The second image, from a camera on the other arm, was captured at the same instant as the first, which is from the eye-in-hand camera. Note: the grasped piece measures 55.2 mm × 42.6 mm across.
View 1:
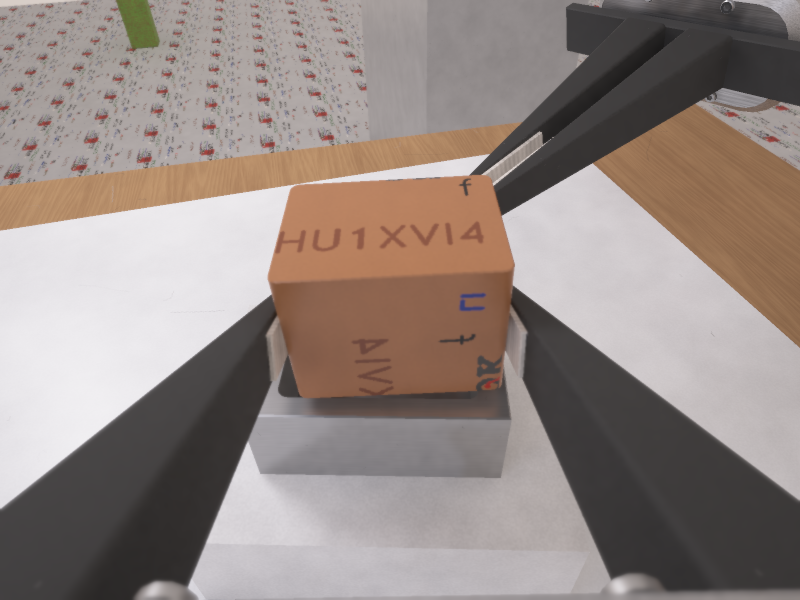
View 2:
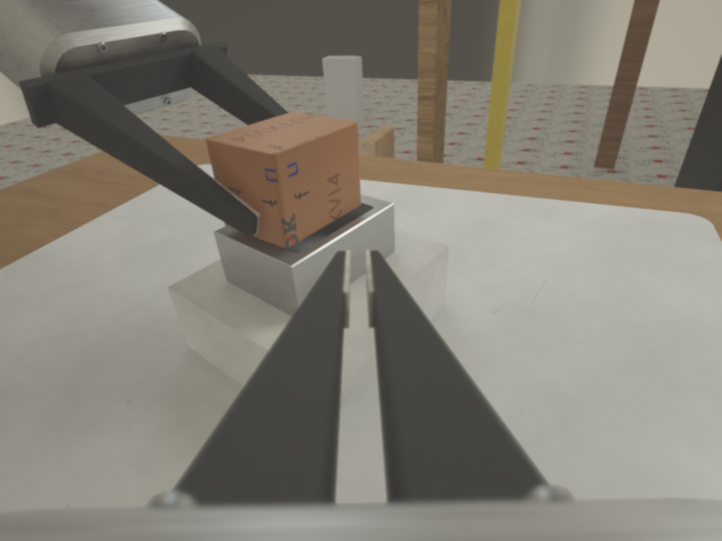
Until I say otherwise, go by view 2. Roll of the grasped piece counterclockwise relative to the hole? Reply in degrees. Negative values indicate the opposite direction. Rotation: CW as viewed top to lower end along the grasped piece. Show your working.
Across its lower end, its midline runs from [252, 236] to [331, 195]
Matched to the hole, that would run from [250, 235] to [333, 195]
So it's rolled about 3° counterclockwise
Answer: +3
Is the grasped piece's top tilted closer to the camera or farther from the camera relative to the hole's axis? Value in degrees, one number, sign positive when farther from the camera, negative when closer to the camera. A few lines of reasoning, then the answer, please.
If it were straight, the grasped piece would be seen about 65° from end-on
It's seen about 65° from end-on
Its top leans 65 - 65 = 0°
Answer: 0
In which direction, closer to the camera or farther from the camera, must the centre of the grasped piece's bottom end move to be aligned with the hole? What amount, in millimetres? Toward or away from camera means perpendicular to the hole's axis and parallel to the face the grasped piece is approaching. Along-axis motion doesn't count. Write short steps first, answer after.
View 2: lower end at [295, 214], hole at [307, 217]
View 1: lower end at [399, 338], hole at [381, 341]
Let g be the gap along the axis, d the offset away from view 2's camera, and s the offset to the right in view 2
s ≈ -5.6 mm
In view 2 it looks 2.2 mm out along the axis: 0.9 g + 0.44 d + 0.01 s = 2.2
In view 1 it looks 0.5 mm out along the axis: 0.7 g - 0.49 d + 0.52 s = 0.5
Solving: g = 3.5 mm, d = -2.0 mm
Answer: farther, 2.0 mm
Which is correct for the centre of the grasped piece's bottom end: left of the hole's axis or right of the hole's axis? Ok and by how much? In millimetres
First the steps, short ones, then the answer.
Lower end at [295, 214], hole at [307, 217]
Gap along the axis ≈ 3.5 mm
Pushed straight in, it lands at [296, 220]
Its miss has a component of 11.3 px left
Scale that way ≈ 2.02 px/mm
Offset = 11.3 / 2.02 = 5.6 mm
Answer: left, 5.6 mm
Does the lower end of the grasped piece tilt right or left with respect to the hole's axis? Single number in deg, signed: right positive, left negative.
-1
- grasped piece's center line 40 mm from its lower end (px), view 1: [390, 225]
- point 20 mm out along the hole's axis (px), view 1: [377, 291]
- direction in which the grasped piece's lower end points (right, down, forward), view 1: [0.05, 0.74, 0.67]
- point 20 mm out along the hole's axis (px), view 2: [302, 179]
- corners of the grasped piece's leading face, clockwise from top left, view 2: [222, 225], [301, 187], [363, 204], [286, 249]
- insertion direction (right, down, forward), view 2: [0.06, 0.83, 0.55]
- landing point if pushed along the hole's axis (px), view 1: [399, 346]
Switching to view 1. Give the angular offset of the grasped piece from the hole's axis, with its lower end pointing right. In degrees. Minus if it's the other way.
+2
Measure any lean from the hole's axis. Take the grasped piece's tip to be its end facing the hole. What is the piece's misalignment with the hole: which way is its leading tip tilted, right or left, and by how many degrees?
Right, 2 degrees
